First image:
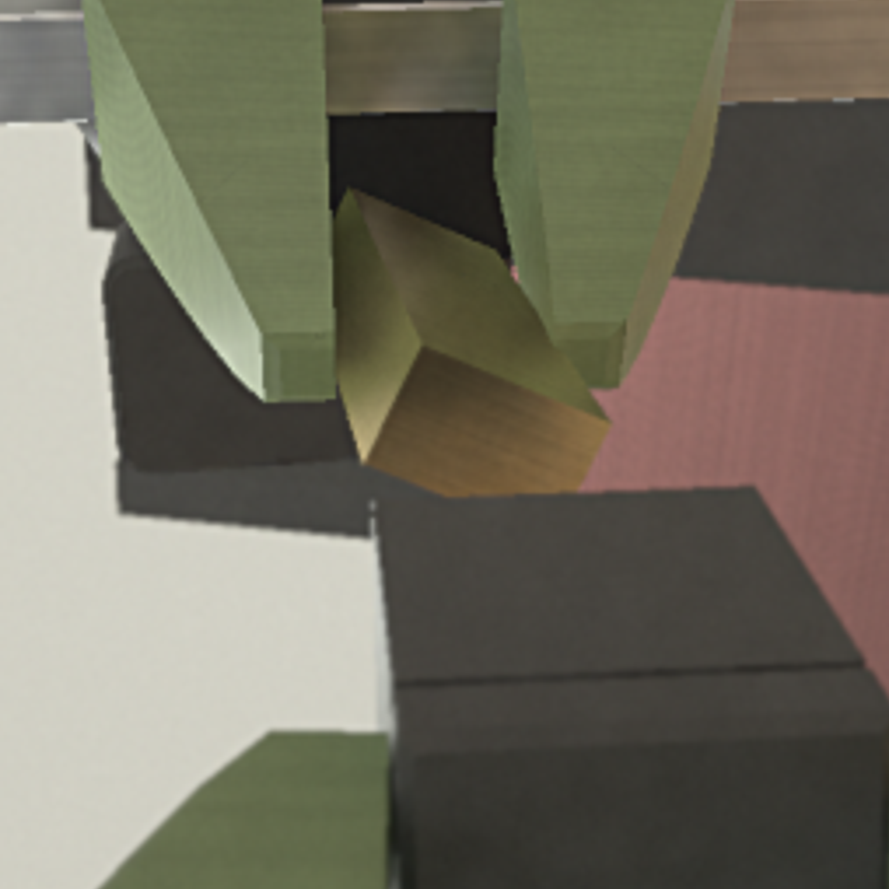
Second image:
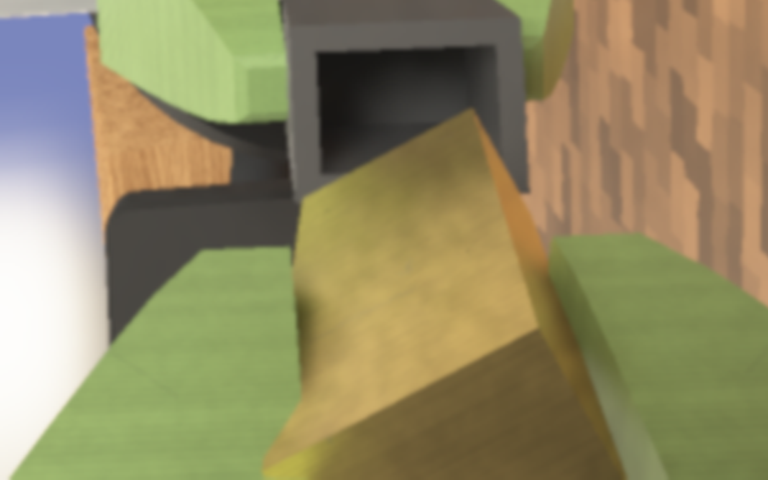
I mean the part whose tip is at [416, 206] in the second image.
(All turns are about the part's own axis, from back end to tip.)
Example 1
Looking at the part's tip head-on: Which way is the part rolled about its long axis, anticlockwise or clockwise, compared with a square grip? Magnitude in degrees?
Clockwise, 27 deg

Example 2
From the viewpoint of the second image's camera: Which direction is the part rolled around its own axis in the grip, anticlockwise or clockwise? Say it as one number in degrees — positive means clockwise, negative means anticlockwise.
-27
